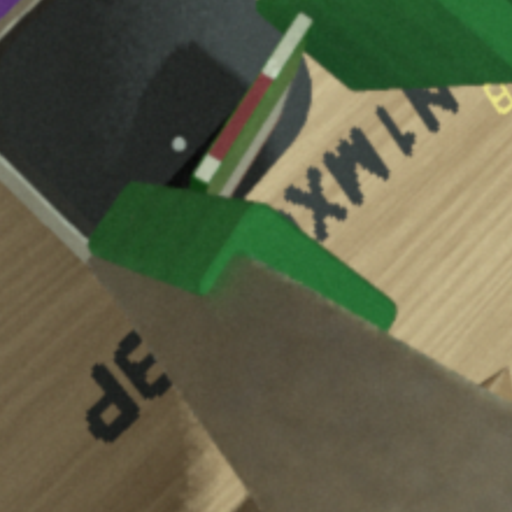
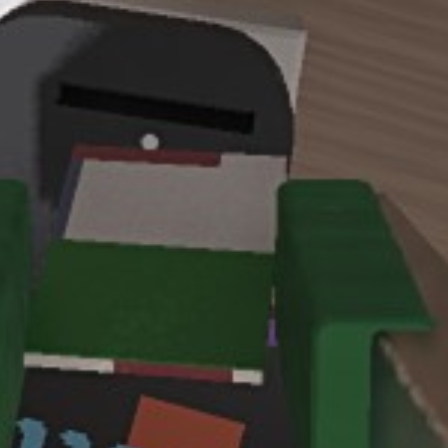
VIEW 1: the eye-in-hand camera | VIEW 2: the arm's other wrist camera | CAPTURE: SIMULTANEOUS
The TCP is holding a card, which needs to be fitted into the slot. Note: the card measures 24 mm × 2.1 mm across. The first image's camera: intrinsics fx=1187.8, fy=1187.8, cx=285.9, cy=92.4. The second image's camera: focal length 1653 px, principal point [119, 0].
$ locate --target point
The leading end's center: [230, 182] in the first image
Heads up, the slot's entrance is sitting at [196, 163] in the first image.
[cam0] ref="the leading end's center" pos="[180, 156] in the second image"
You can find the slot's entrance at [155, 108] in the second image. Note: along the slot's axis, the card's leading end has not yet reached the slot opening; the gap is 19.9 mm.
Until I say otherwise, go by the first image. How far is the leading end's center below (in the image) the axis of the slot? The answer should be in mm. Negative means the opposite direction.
2.3
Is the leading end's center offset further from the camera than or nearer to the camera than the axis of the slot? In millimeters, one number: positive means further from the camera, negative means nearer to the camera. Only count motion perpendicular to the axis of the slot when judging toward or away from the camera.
-3.1
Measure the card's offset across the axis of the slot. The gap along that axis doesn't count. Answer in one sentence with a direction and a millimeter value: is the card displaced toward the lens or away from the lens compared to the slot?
It is displaced 3.1 mm toward the lens.
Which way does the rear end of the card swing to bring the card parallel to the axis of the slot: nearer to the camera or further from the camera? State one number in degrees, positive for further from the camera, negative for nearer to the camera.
20
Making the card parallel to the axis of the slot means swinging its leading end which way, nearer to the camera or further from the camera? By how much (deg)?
nearer, 20°
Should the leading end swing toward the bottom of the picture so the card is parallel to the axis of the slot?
no
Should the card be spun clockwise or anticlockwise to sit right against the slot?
clockwise
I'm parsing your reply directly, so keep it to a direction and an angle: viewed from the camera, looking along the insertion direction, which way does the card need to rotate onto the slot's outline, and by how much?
clockwise 8°
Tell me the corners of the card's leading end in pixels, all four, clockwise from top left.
[268, 109], [280, 117], [191, 259], [177, 251]
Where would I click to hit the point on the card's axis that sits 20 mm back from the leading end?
[245, 131]
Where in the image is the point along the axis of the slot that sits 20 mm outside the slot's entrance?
[252, 166]
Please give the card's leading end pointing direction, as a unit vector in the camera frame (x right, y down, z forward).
[-0.13, 0.38, 0.92]
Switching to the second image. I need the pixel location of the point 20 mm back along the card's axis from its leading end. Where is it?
[156, 281]
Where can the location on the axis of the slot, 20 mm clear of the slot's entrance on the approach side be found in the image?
[148, 144]
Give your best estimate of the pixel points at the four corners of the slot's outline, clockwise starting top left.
[58, 80], [255, 111], [252, 135], [55, 104]
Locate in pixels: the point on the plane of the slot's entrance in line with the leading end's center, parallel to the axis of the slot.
[183, 119]
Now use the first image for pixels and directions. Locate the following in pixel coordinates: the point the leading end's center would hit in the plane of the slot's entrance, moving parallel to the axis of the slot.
[177, 178]
